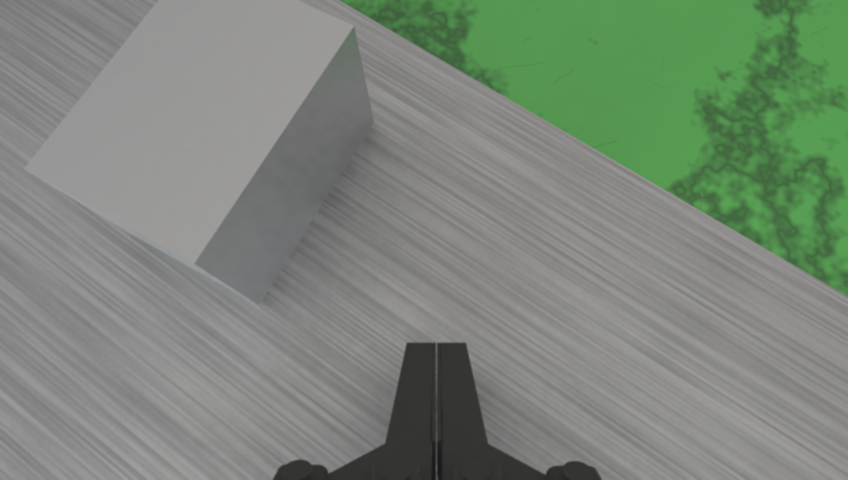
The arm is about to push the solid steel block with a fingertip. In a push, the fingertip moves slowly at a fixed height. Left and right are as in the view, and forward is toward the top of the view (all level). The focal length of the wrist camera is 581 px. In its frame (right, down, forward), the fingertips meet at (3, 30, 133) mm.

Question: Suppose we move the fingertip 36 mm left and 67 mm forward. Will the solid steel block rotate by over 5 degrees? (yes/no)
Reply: yes

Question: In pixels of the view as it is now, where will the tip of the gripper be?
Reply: (299, 115)

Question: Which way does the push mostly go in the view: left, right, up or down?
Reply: up

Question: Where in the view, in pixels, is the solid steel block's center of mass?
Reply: (229, 141)

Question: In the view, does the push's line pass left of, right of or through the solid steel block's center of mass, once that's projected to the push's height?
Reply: Right of it

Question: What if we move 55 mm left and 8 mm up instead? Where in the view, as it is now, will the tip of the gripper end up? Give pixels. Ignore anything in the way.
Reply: (181, 369)

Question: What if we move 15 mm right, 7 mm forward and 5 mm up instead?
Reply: (501, 340)
